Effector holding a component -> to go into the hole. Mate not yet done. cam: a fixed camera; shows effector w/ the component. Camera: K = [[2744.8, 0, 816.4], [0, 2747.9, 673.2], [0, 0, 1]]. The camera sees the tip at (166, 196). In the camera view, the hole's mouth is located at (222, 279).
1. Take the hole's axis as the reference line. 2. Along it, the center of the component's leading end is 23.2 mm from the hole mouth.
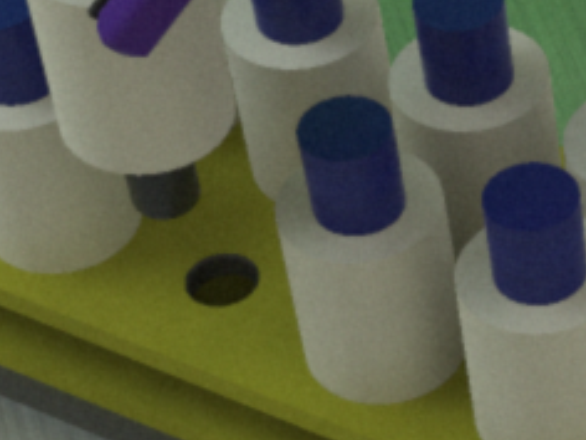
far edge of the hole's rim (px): (215, 256)
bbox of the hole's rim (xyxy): [187, 255, 256, 304]
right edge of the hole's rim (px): (255, 272)
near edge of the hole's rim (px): (228, 303)
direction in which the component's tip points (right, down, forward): [-0.03, 0.59, 0.81]
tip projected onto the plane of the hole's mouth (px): (198, 315)
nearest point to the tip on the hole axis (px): (191, 160)
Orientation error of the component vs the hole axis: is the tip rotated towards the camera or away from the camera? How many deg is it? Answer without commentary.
1 deg away
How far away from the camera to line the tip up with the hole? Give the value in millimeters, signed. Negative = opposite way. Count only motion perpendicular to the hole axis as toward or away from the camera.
6.0
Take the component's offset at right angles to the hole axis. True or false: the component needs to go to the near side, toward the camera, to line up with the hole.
False
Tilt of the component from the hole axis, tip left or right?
left
